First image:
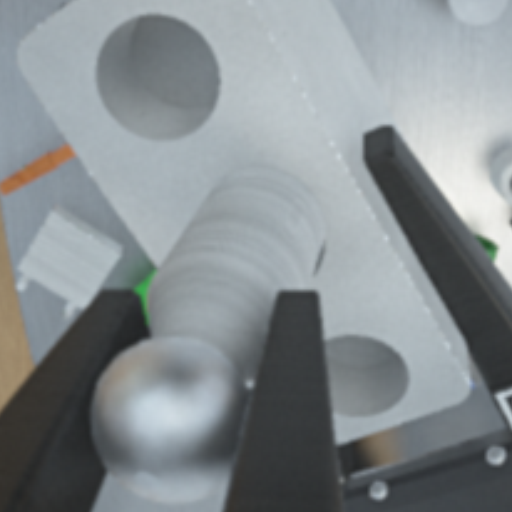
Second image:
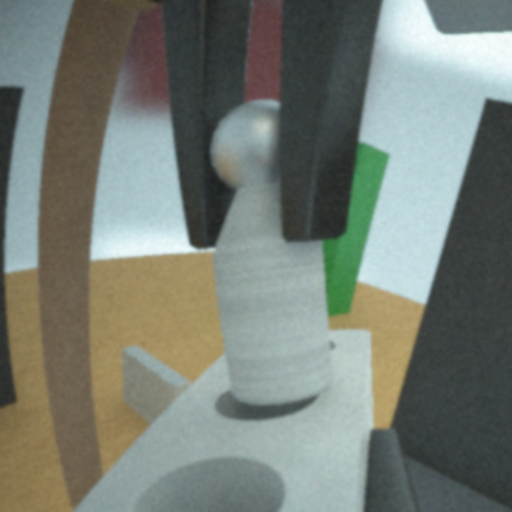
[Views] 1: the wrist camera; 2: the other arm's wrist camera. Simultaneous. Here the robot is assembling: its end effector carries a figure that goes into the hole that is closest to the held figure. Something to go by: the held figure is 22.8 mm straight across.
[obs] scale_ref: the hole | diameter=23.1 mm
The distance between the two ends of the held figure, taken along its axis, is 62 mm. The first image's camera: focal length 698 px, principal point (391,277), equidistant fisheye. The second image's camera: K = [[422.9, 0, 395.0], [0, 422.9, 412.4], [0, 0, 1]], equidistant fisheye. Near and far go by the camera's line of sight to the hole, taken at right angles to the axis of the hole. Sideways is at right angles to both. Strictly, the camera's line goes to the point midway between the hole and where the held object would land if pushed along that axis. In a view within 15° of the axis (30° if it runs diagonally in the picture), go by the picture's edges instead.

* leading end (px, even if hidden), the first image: (264,222)
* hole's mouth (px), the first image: (263,243)
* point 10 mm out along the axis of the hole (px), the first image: (253,272)
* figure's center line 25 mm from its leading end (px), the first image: (227,298)
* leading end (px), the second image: (282,386)
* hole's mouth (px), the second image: (266,397)
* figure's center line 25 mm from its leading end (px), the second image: (269,273)
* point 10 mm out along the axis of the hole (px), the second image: (260,352)
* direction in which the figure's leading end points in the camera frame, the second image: [0.04, 0.92, 0.40]
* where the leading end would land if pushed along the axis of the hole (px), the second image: (283,389)
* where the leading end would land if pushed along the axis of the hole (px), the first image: (264,220)
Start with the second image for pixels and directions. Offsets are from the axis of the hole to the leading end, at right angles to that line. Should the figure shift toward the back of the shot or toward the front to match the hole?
Toward the front
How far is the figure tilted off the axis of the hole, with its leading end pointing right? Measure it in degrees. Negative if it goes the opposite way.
+1
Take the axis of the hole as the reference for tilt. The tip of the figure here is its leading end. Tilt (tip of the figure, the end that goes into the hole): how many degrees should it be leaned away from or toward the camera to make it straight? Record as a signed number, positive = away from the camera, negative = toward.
3°
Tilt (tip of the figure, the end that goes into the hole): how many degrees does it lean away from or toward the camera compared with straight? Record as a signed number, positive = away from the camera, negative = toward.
-3°
